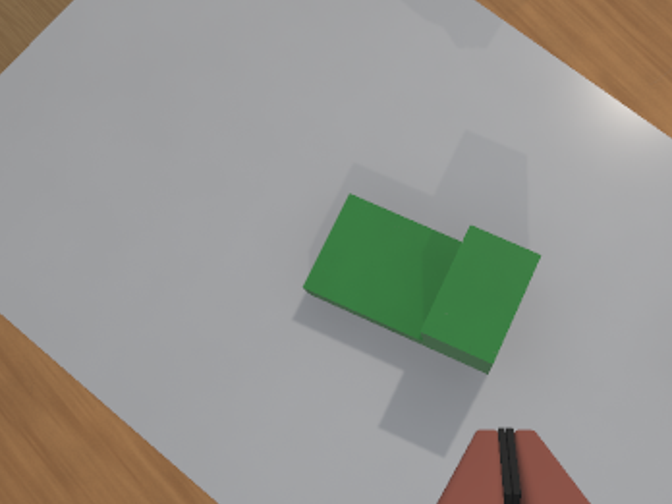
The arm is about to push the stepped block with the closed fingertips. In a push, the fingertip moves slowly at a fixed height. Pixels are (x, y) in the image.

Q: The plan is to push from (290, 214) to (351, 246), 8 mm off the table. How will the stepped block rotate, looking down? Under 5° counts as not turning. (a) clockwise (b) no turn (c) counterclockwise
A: b
